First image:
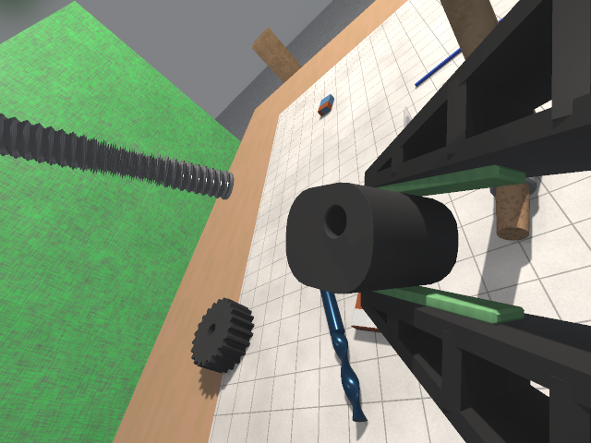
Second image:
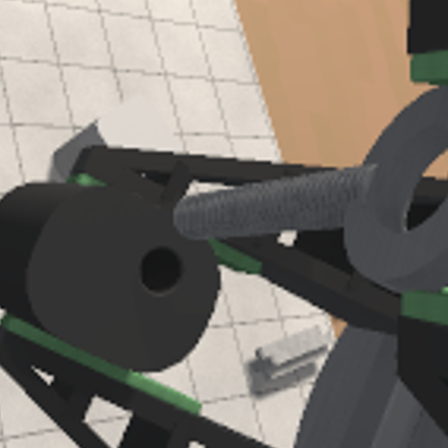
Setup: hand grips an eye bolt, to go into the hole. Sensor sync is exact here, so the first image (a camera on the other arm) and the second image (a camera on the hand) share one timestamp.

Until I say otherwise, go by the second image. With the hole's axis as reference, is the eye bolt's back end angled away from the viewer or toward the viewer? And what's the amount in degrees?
1° toward
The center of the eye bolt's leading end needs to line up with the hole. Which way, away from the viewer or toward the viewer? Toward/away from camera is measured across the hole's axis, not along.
Away
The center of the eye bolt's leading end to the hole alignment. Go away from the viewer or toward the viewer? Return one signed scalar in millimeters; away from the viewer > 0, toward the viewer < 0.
6
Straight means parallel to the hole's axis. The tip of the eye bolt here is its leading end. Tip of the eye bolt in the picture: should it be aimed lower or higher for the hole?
higher
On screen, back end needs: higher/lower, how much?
Lower, 6°
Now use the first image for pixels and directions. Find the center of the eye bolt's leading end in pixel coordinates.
(229, 186)
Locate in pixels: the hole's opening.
(334, 221)
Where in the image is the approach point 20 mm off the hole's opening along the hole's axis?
(230, 213)
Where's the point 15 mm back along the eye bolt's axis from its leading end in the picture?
(128, 163)
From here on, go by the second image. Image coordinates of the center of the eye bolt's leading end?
(192, 217)
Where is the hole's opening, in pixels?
(161, 271)
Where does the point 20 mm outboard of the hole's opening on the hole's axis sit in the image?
(238, 290)
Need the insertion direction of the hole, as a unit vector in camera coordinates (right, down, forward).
[-0.41, 0.00, 0.91]
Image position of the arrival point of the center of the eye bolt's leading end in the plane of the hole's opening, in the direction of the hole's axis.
(130, 209)
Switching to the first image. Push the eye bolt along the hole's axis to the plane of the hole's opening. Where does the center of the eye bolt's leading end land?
(311, 197)
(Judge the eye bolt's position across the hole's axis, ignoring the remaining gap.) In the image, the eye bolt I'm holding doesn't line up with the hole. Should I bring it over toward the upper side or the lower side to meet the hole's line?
lower
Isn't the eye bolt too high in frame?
Yes
